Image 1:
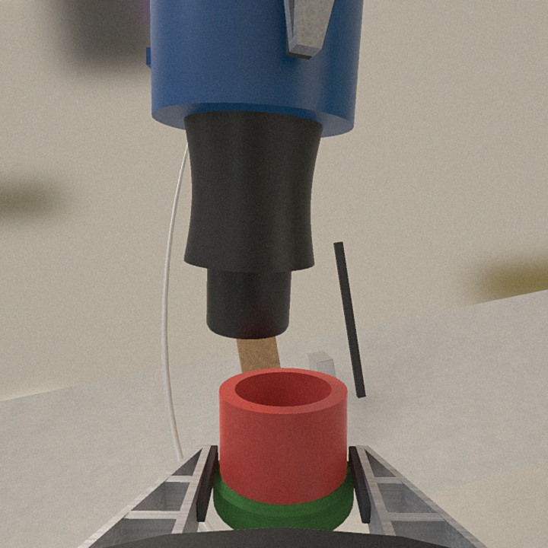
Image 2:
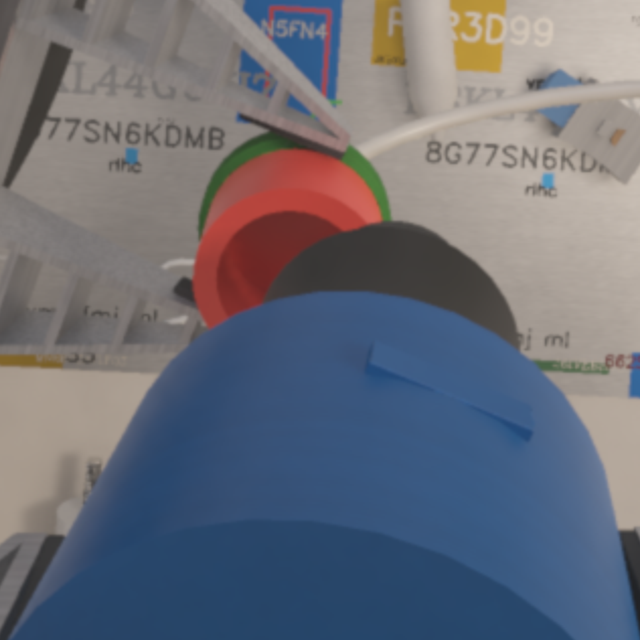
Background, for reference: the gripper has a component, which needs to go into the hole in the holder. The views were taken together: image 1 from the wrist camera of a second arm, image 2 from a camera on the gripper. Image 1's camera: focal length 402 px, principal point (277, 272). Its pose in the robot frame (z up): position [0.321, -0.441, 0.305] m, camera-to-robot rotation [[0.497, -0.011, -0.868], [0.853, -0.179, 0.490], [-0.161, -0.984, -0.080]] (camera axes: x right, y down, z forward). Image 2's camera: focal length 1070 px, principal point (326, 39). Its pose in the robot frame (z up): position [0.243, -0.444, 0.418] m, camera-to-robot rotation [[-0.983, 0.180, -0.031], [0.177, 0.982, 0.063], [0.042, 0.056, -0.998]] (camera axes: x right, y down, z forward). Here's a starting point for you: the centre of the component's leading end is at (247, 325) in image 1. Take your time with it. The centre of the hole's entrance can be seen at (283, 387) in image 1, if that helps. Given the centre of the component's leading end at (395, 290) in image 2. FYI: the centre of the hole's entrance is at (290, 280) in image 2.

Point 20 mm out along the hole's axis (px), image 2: (284, 354)
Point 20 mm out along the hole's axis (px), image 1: (283, 292)
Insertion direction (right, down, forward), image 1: [0.00, 1.00, 0.07]
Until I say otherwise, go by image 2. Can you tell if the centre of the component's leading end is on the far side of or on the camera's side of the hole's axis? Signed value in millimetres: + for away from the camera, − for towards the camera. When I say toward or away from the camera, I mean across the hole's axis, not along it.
-3
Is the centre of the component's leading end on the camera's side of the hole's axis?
Yes
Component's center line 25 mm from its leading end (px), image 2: (378, 396)
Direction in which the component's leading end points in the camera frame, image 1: [-0.04, 0.98, 0.19]
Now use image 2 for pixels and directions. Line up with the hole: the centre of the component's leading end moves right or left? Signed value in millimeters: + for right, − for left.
-14
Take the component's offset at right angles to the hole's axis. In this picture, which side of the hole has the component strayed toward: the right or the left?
It has strayed toward the right.
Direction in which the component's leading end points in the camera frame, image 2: [0.13, -0.21, 0.97]
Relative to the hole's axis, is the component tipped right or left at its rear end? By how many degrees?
7 degrees left
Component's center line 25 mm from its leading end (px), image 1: (251, 219)
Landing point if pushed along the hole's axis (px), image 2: (390, 255)
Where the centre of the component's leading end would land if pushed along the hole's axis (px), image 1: (248, 370)
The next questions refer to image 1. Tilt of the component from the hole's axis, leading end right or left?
Left
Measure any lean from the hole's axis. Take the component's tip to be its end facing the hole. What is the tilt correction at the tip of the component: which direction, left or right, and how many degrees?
Right, 2°
